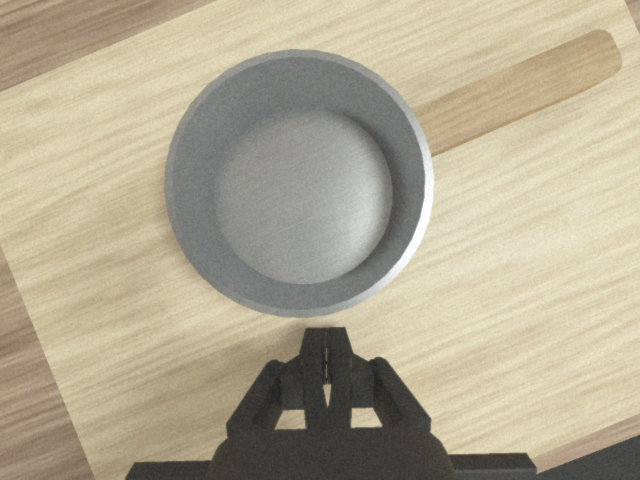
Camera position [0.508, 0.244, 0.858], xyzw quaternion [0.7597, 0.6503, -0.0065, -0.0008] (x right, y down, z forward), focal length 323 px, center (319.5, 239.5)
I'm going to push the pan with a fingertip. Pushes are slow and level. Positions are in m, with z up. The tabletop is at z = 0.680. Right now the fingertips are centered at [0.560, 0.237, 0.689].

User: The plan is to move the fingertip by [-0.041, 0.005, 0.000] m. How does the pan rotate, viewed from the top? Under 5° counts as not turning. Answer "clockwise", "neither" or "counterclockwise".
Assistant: neither
